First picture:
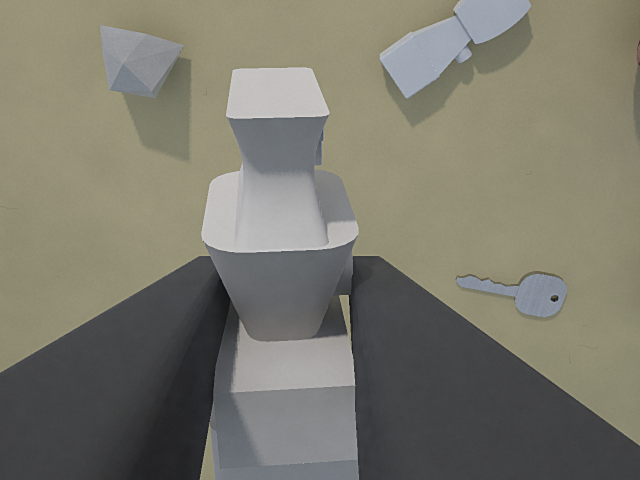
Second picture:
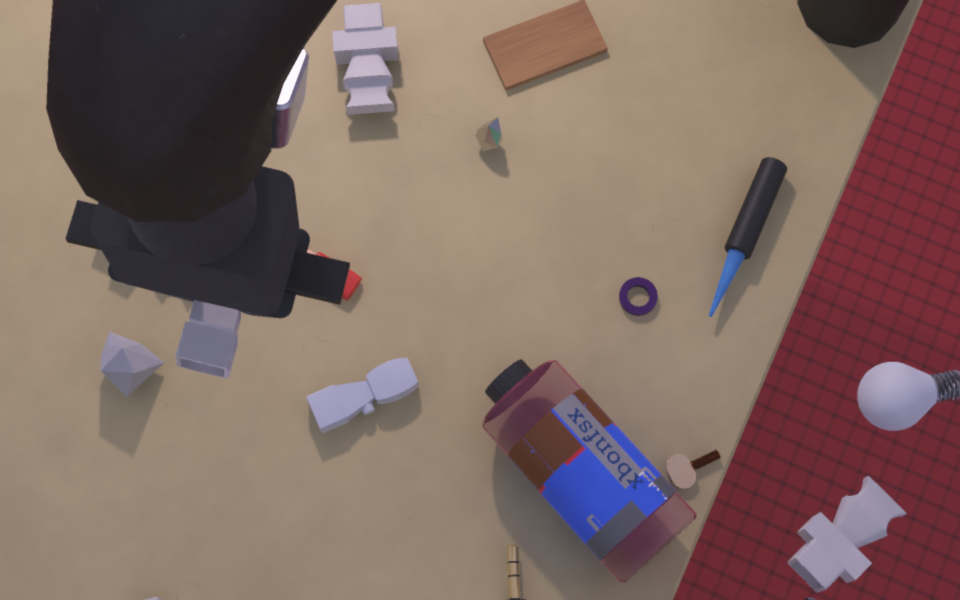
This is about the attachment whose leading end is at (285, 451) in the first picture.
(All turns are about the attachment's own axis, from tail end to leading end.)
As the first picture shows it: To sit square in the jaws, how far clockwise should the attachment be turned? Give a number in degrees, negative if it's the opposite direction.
5
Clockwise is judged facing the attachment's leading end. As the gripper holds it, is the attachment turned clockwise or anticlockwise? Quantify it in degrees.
Clockwise, 5 degrees
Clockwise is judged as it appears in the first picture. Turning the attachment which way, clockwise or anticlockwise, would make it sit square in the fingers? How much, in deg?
Clockwise, 5 degrees
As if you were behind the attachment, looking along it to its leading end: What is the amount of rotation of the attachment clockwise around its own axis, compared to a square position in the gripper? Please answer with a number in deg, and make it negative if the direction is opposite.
-5
